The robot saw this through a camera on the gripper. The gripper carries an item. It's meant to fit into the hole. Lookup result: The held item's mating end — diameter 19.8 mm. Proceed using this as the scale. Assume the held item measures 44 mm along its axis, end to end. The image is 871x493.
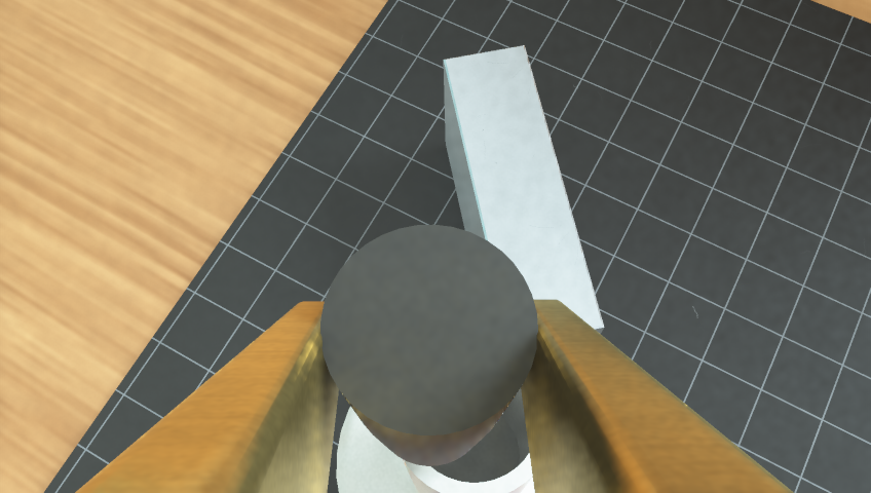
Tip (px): (430, 406)
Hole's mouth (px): (473, 413)
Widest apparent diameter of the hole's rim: 134 px
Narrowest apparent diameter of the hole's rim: 131 px

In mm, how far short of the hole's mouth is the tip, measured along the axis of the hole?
Can't tell exactly from nearly end-on: roughly 0 to 14 mm. A side view would settle it.
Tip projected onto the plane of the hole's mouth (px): (431, 415)

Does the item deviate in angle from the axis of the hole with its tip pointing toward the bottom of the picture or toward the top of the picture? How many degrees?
Up, 1 deg

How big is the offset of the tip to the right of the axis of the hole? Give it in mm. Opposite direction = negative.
-6.5

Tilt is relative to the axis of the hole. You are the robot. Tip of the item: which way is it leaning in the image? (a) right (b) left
b
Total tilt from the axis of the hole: 2 deg
